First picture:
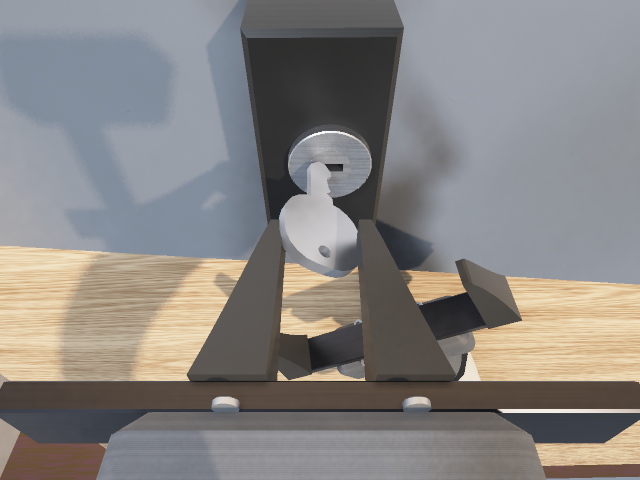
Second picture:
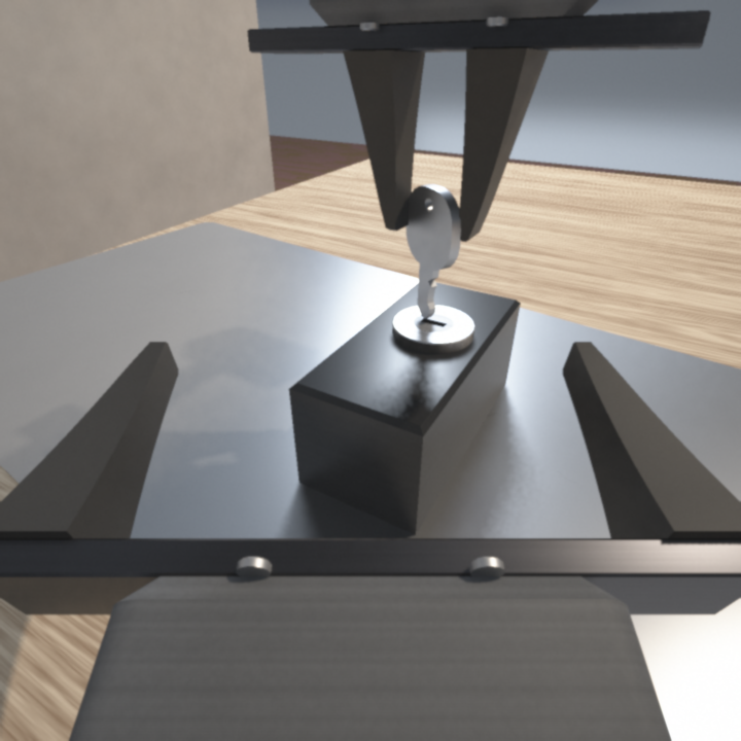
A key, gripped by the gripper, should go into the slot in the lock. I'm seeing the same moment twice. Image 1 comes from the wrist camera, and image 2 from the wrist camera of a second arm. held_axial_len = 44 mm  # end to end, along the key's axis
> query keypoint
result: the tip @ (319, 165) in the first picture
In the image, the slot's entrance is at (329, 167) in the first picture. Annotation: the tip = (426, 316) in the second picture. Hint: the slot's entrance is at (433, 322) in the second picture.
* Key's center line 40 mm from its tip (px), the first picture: (321, 259)
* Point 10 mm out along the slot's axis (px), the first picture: (330, 187)
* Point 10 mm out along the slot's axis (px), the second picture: (435, 296)
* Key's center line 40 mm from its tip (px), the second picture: (433, 199)
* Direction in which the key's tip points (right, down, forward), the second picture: [0.00, 0.84, 0.55]
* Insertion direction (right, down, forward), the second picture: [0.00, 0.84, 0.55]
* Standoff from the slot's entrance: 1 mm
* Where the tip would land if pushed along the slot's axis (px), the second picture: (426, 318)
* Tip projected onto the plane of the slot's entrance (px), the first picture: (319, 164)
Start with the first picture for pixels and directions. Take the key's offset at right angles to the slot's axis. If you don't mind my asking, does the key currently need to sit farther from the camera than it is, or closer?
farther
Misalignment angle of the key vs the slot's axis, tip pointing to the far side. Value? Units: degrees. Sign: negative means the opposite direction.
0.0
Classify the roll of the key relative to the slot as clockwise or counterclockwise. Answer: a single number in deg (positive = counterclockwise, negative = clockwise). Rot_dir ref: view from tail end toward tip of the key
-31.4
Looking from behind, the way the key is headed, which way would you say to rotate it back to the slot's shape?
Counterclockwise.
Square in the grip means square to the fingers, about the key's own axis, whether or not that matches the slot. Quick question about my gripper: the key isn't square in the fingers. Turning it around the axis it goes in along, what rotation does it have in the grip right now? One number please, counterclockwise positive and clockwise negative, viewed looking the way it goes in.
-31.4°
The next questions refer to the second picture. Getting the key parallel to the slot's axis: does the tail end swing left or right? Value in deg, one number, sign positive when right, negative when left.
0.2
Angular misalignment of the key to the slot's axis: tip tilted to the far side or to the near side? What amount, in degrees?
Near side, 0.1°
